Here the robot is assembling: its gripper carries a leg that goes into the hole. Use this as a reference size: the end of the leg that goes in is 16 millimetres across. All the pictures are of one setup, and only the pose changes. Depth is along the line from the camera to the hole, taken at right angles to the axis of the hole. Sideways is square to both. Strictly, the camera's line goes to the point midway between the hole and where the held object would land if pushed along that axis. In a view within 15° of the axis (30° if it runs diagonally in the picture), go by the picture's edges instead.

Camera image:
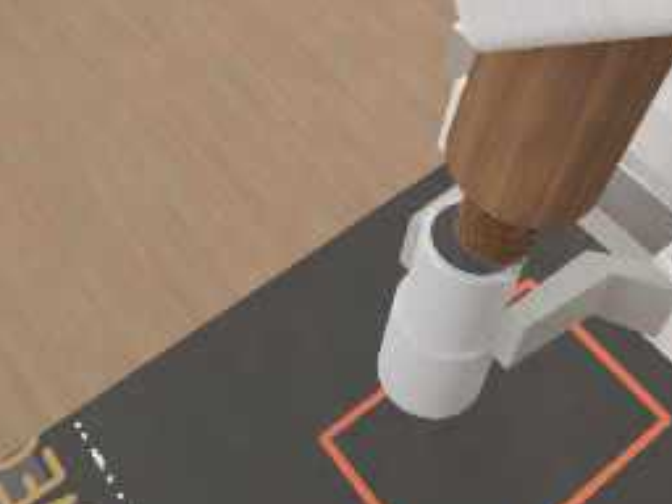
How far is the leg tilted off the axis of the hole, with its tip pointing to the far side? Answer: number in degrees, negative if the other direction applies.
4
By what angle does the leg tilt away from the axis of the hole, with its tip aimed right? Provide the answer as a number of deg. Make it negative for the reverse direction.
-3
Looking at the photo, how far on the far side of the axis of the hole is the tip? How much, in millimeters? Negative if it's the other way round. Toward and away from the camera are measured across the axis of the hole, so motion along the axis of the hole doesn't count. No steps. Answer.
1.9
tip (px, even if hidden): [492, 232]
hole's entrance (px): [475, 237]

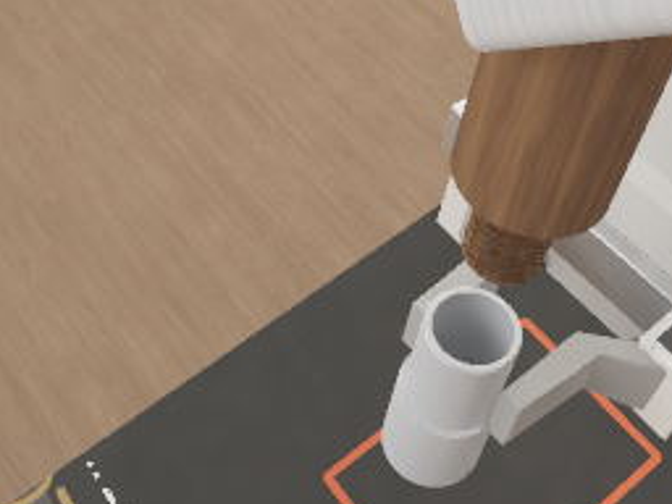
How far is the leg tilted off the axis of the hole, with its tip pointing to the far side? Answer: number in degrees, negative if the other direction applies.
0
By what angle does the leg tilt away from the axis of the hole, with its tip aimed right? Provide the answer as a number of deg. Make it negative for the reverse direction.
0
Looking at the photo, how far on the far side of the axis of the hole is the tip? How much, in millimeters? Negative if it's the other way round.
0.0
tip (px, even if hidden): [501, 253]
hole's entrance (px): [473, 327]

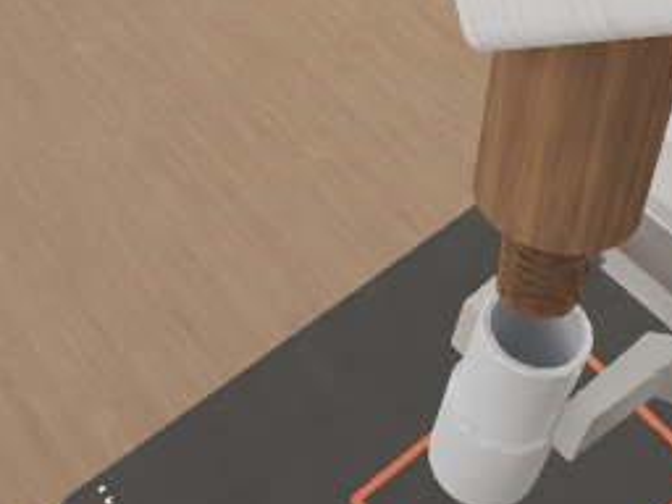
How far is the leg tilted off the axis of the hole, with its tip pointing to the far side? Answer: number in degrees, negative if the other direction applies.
-5
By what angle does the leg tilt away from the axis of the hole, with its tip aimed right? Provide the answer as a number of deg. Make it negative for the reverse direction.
7
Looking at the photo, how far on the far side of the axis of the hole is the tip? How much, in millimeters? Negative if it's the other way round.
4.2
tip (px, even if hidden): [537, 289]
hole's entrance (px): [537, 326]

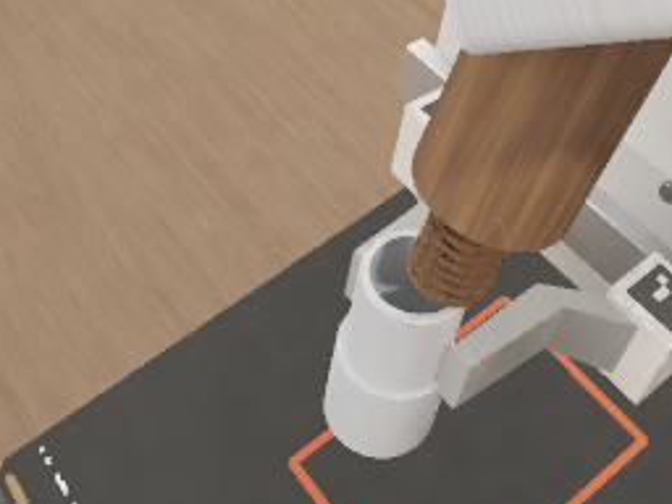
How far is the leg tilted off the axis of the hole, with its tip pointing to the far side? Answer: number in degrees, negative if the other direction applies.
-8
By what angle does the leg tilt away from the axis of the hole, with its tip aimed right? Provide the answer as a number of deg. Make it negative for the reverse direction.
-7
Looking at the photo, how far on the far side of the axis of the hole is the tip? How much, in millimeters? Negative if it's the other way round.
-0.7
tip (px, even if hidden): [446, 276]
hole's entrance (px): [416, 273]

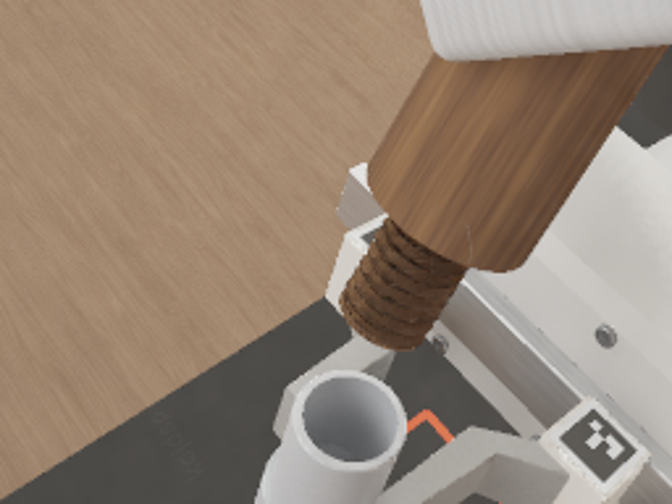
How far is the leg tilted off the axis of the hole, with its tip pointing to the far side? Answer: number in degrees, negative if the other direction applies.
-17
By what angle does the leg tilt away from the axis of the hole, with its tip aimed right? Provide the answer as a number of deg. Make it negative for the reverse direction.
-10
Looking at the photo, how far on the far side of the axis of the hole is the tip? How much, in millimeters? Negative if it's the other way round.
1.0
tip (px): [380, 319]
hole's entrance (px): [350, 417]

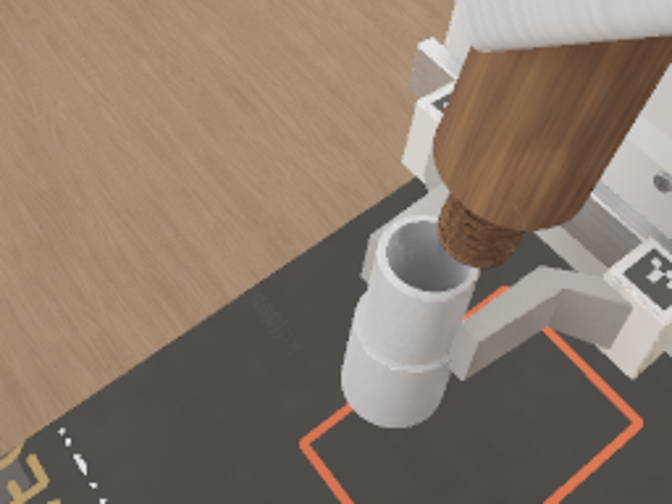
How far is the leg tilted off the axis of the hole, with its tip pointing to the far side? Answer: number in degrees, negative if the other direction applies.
2
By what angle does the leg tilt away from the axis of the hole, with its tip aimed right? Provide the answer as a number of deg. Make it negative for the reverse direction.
-5
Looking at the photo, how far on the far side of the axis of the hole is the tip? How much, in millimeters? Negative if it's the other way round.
-0.8
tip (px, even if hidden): [475, 235]
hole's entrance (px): [429, 255]

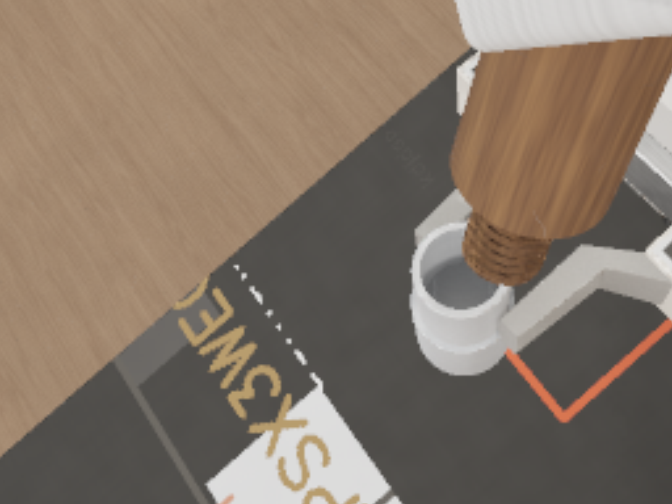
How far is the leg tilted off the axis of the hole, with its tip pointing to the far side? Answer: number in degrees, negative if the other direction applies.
-19
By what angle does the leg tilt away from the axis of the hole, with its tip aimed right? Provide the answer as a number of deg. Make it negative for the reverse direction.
-12
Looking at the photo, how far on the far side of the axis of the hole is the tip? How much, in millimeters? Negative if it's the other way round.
-3.5
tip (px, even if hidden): [501, 253]
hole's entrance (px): [461, 268]

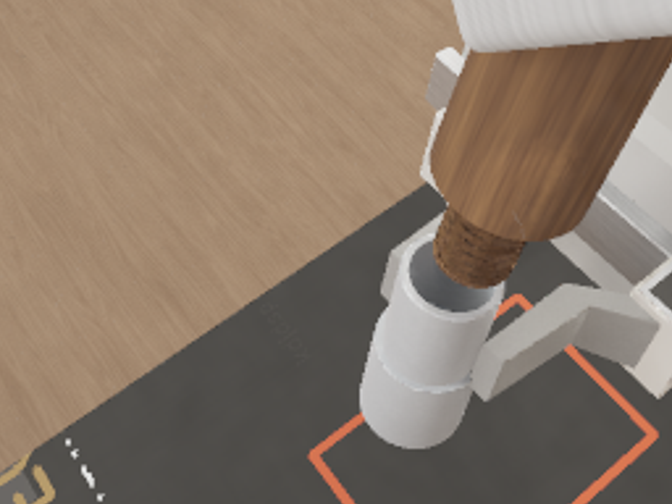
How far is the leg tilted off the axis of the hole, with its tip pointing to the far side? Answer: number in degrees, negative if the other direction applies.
-2
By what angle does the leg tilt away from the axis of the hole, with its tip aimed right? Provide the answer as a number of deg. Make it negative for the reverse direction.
-4
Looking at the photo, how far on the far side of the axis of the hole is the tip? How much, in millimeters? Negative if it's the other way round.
-1.2
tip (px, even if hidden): [471, 255]
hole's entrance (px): [453, 273]
